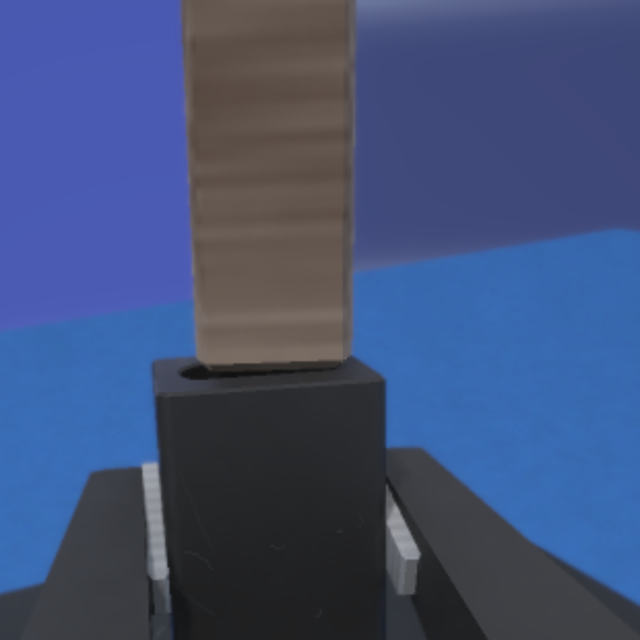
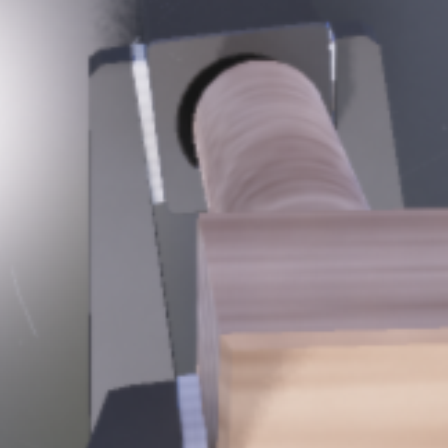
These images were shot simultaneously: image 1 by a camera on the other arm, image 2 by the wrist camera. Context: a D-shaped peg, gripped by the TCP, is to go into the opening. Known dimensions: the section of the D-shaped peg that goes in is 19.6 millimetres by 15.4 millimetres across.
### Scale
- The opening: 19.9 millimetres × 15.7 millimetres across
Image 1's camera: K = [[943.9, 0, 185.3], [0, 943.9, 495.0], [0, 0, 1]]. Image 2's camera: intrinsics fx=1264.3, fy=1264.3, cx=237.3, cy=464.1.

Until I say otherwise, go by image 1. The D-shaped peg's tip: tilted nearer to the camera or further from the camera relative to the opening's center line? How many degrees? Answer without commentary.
2° further

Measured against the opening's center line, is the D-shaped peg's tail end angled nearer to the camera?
Yes

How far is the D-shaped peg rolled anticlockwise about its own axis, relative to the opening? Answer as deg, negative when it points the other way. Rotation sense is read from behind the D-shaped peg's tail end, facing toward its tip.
-6

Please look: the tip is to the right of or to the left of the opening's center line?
Right

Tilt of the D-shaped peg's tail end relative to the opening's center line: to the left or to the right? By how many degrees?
1° right
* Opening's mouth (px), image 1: [257, 367]
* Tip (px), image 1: [273, 362]
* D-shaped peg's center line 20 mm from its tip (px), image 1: [270, 197]
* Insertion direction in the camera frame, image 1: [0.06, 0.95, 0.29]
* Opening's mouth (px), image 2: [245, 123]
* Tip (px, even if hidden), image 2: [259, 123]
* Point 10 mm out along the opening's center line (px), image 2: [251, 145]
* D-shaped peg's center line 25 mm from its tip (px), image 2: [280, 192]
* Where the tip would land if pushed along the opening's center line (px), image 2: [258, 122]
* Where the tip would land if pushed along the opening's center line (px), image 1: [273, 366]
